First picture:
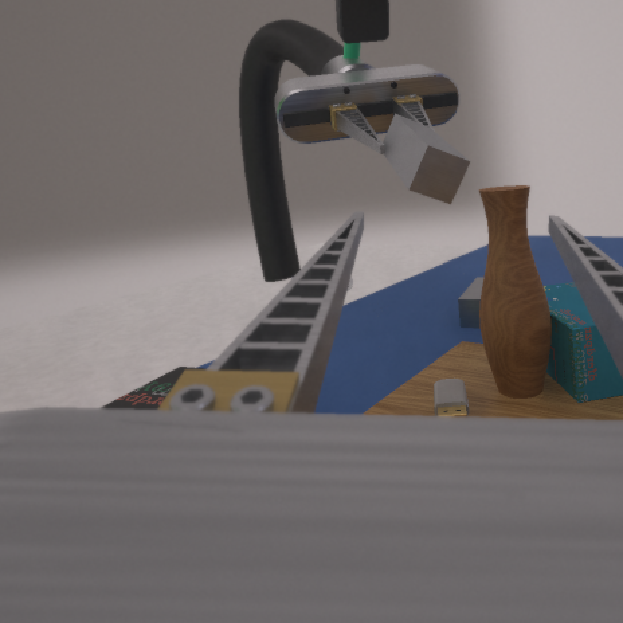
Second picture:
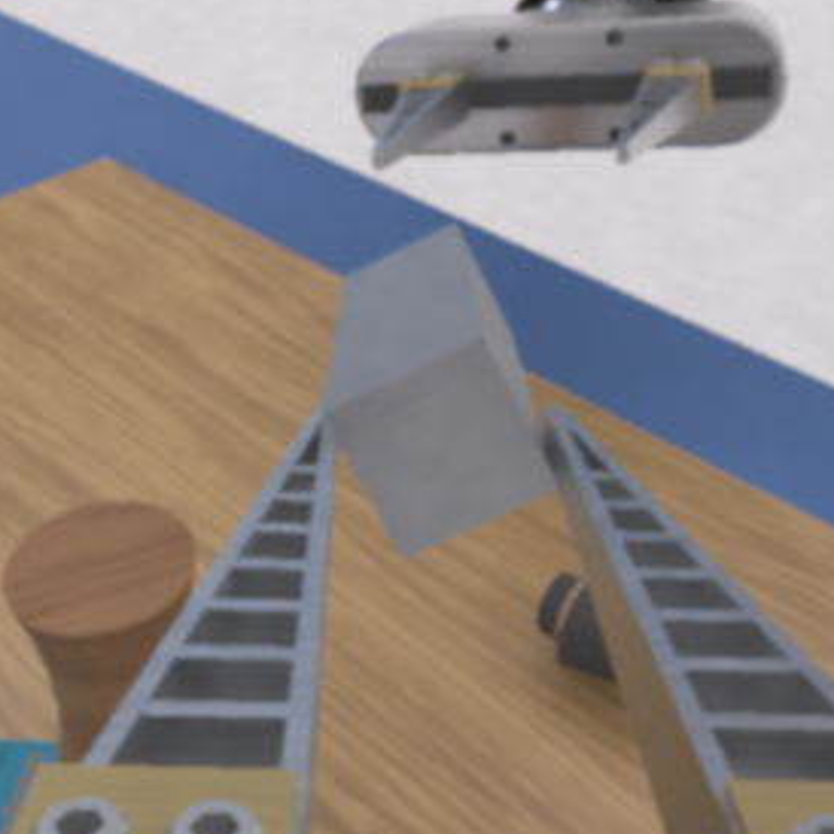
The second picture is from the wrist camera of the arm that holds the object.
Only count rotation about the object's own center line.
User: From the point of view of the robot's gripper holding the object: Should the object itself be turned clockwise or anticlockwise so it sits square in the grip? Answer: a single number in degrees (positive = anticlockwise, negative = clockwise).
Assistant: -28
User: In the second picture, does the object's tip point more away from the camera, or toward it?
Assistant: Away
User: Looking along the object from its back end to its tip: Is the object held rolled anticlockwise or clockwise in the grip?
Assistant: Anticlockwise
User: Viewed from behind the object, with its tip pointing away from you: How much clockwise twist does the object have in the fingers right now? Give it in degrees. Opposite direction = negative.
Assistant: -28
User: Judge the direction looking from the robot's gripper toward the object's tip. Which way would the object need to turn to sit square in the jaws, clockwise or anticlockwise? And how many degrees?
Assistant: 28 degrees clockwise
